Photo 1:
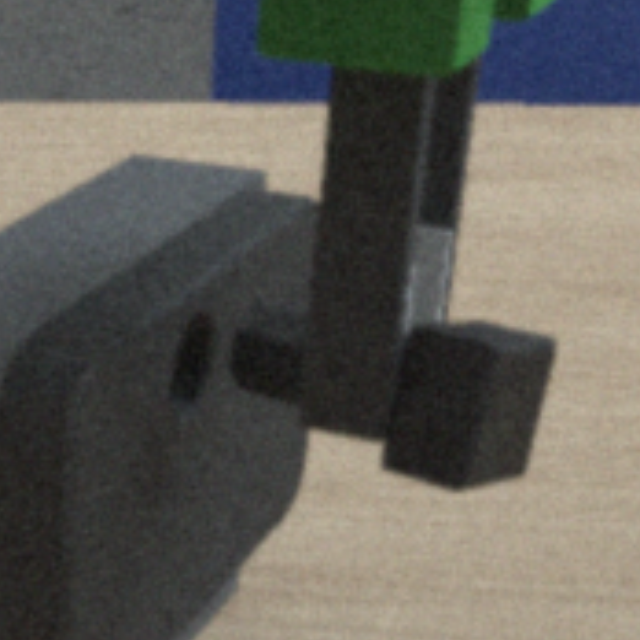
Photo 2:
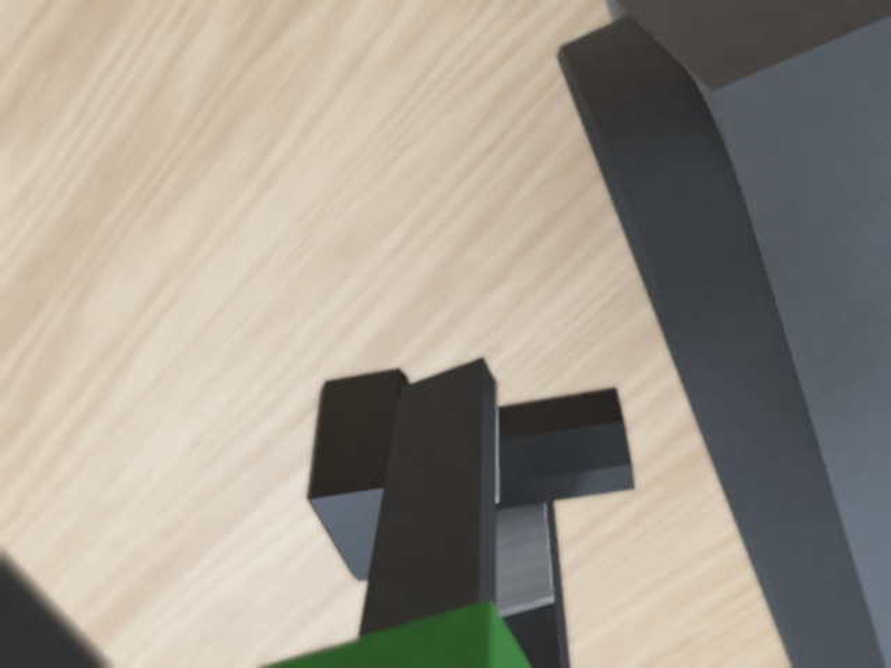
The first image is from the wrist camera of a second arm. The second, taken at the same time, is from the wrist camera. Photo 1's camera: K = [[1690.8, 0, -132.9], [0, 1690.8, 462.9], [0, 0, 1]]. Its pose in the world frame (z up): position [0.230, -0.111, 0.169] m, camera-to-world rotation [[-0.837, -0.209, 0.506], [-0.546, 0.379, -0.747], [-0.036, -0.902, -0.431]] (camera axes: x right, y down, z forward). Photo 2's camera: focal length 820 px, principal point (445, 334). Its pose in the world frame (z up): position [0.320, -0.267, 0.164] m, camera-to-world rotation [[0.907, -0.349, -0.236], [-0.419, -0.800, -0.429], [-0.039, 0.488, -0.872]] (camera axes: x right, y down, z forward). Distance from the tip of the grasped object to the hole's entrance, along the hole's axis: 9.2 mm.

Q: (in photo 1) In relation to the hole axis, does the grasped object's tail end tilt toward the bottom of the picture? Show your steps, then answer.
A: Tip at (255, 344)
30 mm back along its center line: (445, 397)
If it were straight, that would be at (463, 382)
The difference has a component of 18.0 px toward the bottom of the picture
At about 7.39 px/mm, that's 18.0 / 7.39 = 2.4 mm
Its tail end leans asin(2.4 / 30) = 5° that way, so its tip points toward the top of the picture
Answer: yes

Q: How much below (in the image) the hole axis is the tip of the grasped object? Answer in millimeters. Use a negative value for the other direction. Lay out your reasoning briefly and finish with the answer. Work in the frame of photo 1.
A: Tip at (255, 344), hole at (193, 365)
Gap along the axis ≈ 9.2 mm
Pushed straight in, it lands at (196, 333)
Its miss has a component of 31.3 px toward the top of the picture
Scale that way ≈ 6.72 px/mm
Offset = 31.3 / 6.72 = 4.7 mm
Answer: -4.7

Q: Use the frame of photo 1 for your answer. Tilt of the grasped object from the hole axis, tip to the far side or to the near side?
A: far side

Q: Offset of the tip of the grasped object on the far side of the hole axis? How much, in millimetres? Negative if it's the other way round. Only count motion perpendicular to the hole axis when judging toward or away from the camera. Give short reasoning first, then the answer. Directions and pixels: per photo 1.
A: Photo 1: tip at (255, 344), hole at (193, 365)
Photo 2: tip at (624, 436), hole at (684, 389)
Let g be the gap along the axis, d the offset away from photo 1's camera, and s the offset downward in photo 1
s ≈ -4.7 mm
In photo 1 it looks 8.1 mm out along the axis: 0.94 g + 0.35 d = 8.1
In photo 2 it looks 3.3 mm across the axis (down is positive): 0.52 d - 0.85 s = 3.3
Solving: g = 9.1 mm, d = -1.3 mm
Answer: -1.3
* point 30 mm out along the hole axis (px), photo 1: (392, 403)
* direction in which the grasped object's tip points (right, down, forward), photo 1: [-0.70, -0.28, 0.65]
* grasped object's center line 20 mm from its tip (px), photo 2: (474, 459)
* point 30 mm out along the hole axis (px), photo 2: (477, 460)
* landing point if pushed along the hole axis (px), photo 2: (694, 413)
